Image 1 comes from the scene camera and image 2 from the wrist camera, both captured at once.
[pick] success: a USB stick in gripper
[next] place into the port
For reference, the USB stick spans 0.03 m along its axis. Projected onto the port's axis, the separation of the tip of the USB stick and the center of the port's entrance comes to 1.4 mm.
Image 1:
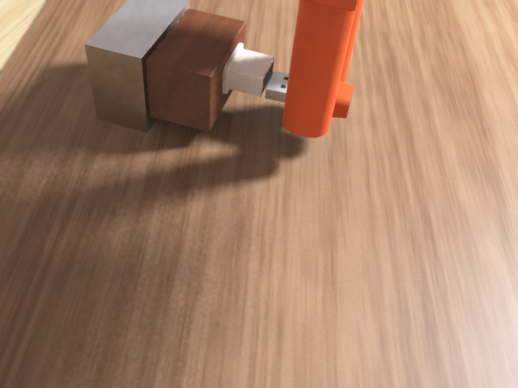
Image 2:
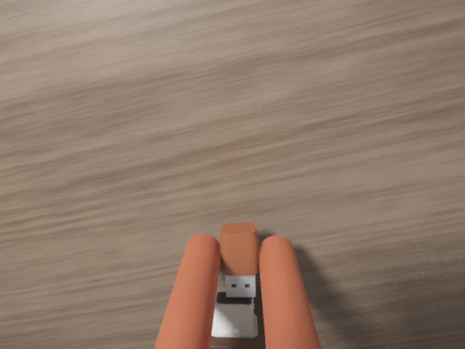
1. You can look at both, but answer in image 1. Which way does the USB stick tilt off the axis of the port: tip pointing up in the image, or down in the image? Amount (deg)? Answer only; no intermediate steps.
down, 1.4°
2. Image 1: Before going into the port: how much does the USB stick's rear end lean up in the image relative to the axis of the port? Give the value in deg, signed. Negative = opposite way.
1.4
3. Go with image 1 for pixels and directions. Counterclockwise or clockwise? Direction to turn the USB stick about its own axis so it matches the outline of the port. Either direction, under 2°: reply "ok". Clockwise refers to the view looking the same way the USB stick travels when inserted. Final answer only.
ok
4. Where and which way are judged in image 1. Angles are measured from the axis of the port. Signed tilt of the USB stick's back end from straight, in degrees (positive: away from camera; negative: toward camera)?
+2.1°
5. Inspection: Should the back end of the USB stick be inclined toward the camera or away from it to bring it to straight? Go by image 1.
The back end should be inclined 2.1° toward the camera.
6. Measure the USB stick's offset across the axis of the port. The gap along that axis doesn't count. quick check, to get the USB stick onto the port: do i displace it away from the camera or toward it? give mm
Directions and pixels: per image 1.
away from the camera, 1 mm
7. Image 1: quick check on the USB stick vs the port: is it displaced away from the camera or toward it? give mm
toward the camera, 1 mm
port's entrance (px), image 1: (268, 76)
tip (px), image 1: (269, 84)
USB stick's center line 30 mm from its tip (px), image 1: (349, 101)
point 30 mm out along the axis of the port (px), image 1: (347, 96)
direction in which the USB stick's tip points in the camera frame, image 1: [-0.97, -0.23, 0.11]
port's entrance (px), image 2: (234, 298)
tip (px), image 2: (241, 293)
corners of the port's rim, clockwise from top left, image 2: (219, 293), (249, 294), (249, 303), (218, 302)
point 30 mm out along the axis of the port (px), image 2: (235, 233)
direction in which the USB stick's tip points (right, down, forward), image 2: [0.04, 0.95, 0.32]
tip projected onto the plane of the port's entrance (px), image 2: (240, 296)
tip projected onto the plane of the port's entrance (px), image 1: (265, 83)
